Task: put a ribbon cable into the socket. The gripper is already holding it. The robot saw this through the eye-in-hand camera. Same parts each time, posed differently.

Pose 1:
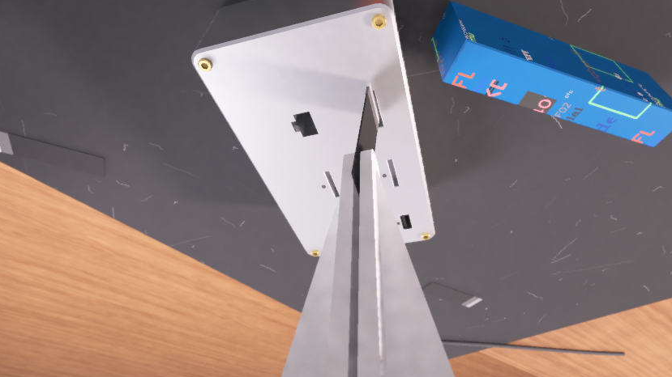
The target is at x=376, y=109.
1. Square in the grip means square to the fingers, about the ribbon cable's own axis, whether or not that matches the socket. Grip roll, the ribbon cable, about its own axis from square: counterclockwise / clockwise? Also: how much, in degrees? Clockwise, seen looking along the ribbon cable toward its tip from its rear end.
0 degrees
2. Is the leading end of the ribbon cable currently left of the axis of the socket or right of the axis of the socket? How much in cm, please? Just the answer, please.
Left, 0.1 cm
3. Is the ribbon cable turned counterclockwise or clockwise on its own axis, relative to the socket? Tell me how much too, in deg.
0 degrees
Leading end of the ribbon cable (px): x=373, y=101
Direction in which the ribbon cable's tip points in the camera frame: [0.09, -0.65, 0.76]

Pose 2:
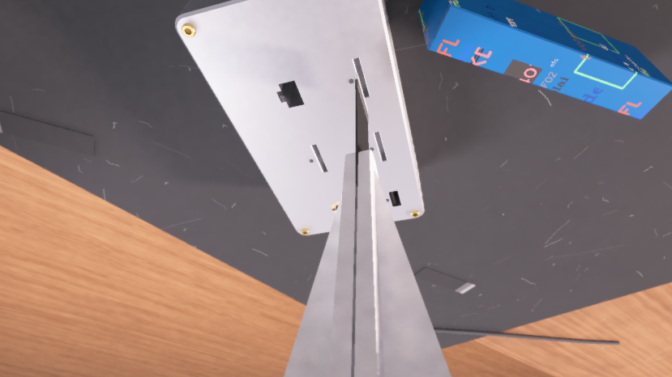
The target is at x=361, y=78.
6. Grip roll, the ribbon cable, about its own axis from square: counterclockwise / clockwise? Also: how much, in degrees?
0 degrees
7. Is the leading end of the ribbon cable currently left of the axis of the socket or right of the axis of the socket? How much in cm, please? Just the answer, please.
0.0 cm
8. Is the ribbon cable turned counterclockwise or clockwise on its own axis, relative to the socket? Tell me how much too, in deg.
0 degrees
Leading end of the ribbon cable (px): x=361, y=92
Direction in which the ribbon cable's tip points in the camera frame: [-0.01, -0.72, 0.69]

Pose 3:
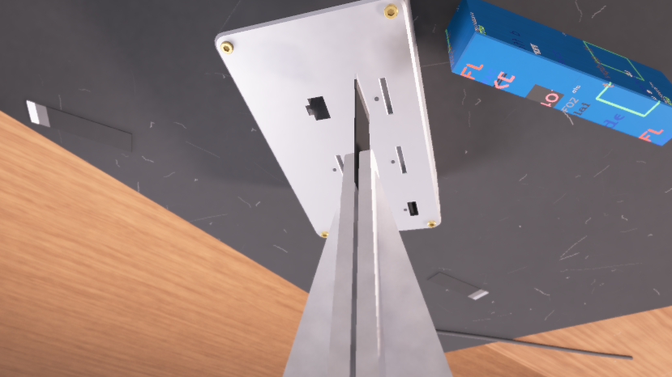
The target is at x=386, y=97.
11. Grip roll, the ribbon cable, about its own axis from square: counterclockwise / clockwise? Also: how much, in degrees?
Counterclockwise, 3 degrees
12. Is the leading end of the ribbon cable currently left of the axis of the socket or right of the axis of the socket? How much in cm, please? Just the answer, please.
Left, 1.0 cm
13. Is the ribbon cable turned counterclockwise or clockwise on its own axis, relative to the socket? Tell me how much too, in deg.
Counterclockwise, 3 degrees
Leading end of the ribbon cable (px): x=361, y=92
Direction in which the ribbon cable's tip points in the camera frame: [-0.01, -0.72, 0.69]

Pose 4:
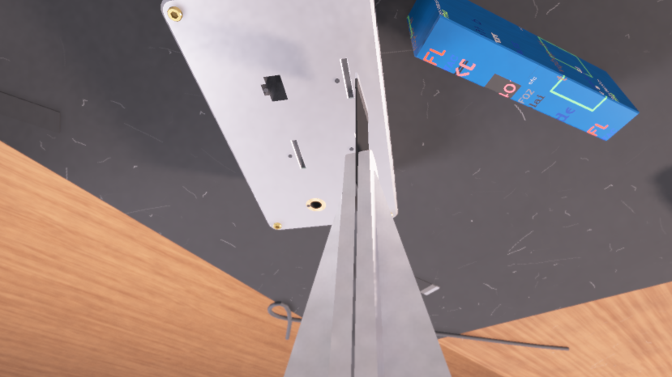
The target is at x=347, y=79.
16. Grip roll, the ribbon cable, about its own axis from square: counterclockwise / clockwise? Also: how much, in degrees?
0 degrees
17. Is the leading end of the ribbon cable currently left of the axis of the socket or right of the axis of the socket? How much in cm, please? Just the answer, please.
Right, 0.6 cm
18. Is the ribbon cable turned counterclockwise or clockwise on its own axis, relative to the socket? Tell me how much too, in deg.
Counterclockwise, 6 degrees
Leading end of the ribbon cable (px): x=361, y=91
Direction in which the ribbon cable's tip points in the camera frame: [-0.01, -0.73, 0.68]

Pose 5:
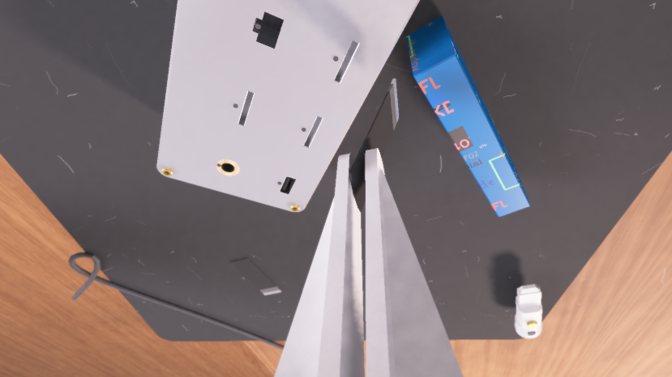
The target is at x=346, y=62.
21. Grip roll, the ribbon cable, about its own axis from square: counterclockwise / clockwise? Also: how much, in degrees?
Clockwise, 6 degrees
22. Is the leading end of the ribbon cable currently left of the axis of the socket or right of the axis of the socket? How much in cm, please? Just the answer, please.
Right, 1.9 cm
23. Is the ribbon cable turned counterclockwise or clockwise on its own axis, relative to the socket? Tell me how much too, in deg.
Counterclockwise, 33 degrees
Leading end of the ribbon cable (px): x=396, y=98
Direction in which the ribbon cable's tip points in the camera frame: [0.27, -0.65, 0.71]

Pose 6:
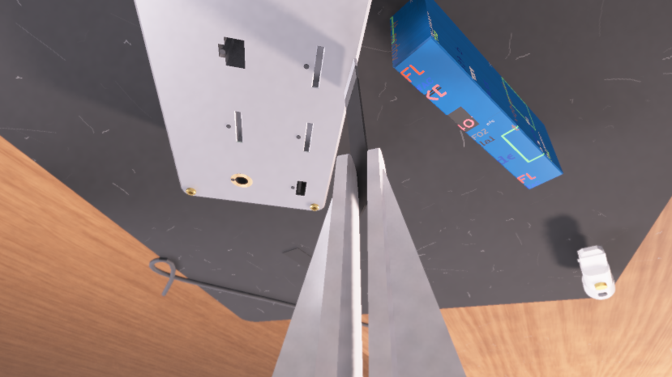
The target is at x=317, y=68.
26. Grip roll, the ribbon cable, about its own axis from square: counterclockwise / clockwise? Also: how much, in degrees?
Clockwise, 28 degrees
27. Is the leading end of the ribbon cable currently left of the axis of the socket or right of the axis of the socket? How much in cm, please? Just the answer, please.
Right, 1.2 cm
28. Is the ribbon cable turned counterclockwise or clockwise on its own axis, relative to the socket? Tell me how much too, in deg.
Clockwise, 2 degrees
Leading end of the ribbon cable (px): x=350, y=76
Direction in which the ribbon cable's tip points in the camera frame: [-0.09, -0.84, 0.54]

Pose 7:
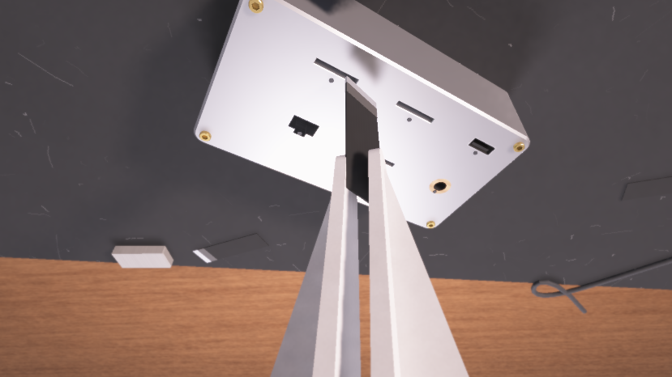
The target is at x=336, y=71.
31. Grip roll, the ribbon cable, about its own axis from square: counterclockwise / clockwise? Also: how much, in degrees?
Counterclockwise, 29 degrees
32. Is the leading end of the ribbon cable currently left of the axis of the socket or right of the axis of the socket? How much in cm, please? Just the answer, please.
Right, 1.0 cm
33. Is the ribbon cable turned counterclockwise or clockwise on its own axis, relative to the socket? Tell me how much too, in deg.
Clockwise, 17 degrees
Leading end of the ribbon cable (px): x=361, y=90
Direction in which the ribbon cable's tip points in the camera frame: [-0.03, -0.73, 0.68]

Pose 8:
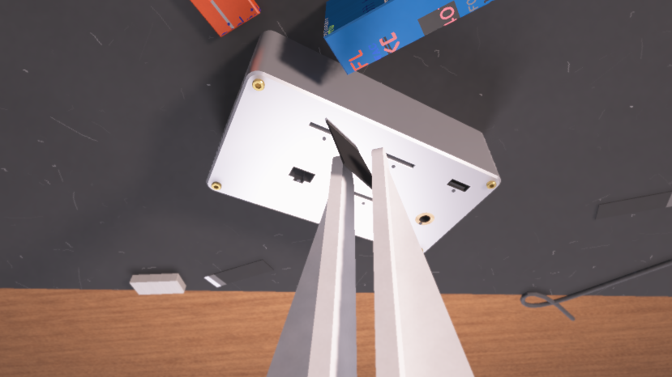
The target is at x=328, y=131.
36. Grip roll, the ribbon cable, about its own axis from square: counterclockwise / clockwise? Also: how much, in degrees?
Counterclockwise, 31 degrees
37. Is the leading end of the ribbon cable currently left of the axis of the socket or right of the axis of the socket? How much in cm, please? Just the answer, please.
Right, 0.5 cm
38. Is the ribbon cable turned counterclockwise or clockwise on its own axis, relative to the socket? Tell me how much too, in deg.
Clockwise, 19 degrees
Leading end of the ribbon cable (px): x=340, y=131
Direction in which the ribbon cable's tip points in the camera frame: [-0.17, -0.38, 0.91]
